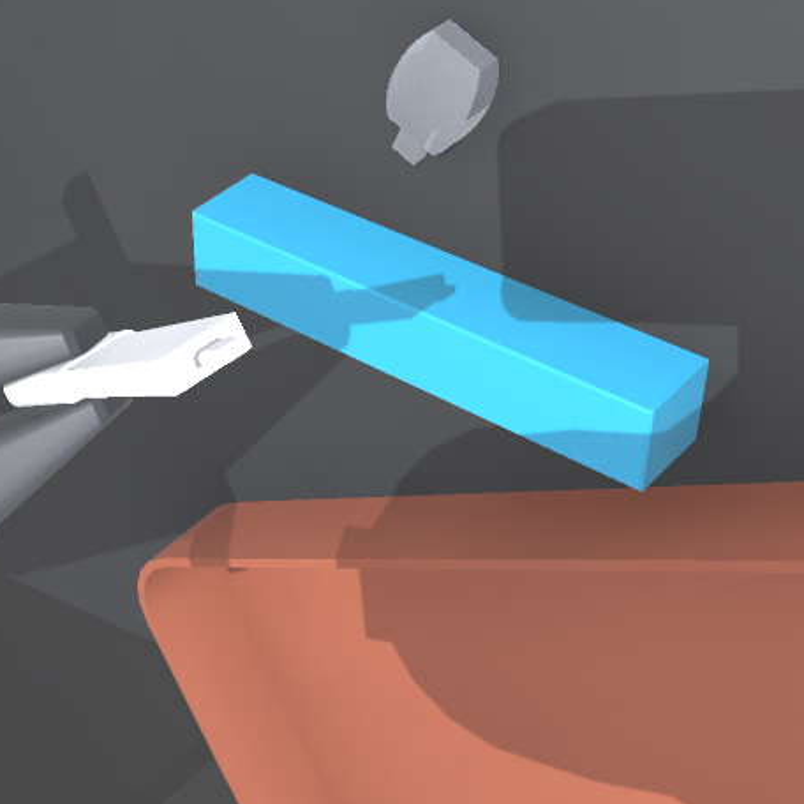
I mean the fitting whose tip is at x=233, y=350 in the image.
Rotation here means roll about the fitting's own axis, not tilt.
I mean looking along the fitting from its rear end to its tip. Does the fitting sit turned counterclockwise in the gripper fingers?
No
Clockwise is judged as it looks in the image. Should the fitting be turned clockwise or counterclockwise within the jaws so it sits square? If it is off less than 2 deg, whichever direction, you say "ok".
Clockwise
